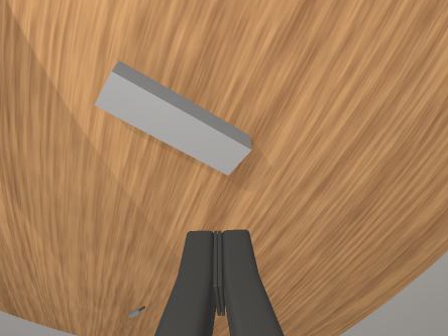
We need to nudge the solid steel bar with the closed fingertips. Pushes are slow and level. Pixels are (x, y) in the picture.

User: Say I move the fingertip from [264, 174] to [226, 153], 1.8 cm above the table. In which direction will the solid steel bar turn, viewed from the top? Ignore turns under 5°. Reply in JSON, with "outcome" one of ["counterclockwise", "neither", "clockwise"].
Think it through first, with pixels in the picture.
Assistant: In the picture, it goes mostly left.
The center of mass is at [175, 120]. Projected to the push's height, it's at [174, 124].
The push's line passes through the center of mass.
Pushing left, through the center of mass, slides it with almost no turn.
Answer: {"outcome": "neither"}
